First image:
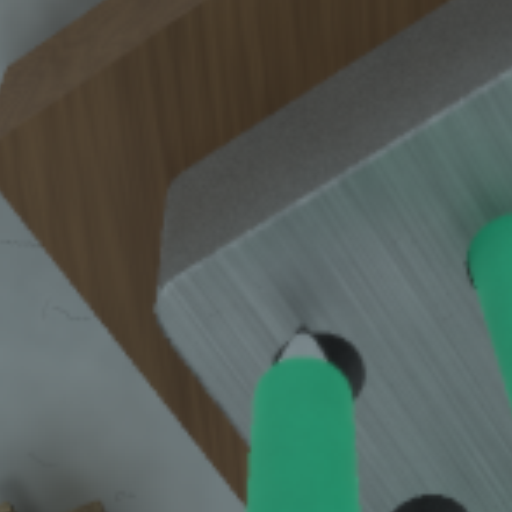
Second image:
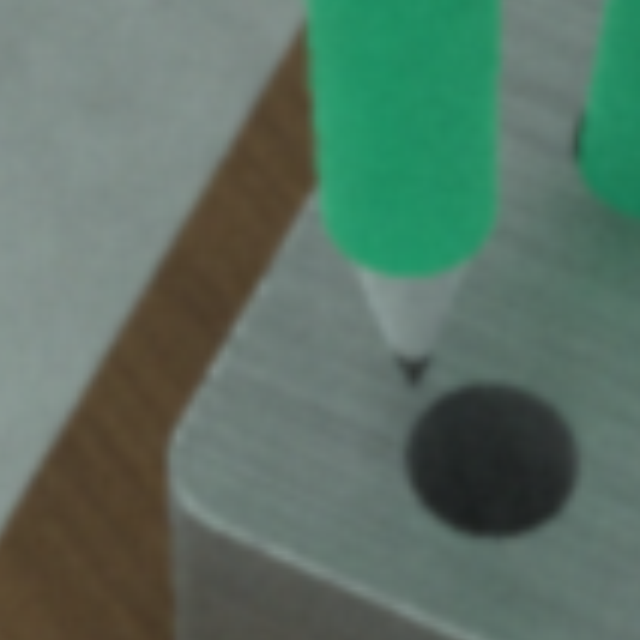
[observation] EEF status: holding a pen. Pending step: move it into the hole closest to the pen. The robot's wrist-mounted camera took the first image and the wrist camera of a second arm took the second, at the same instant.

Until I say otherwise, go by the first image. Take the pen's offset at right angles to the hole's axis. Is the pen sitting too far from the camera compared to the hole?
No

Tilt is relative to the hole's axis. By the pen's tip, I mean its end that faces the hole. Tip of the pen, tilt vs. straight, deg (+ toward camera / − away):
-4°

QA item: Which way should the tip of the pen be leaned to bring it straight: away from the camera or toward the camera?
The tip should be leaned 4° toward the camera.

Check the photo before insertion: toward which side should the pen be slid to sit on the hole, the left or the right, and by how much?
The right, 1 mm

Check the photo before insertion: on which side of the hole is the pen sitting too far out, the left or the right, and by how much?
The left, 1 mm

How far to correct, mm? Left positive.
-1 mm

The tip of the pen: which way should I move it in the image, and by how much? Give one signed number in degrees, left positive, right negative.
2°

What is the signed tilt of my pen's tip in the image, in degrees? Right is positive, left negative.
2°

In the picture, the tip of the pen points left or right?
right
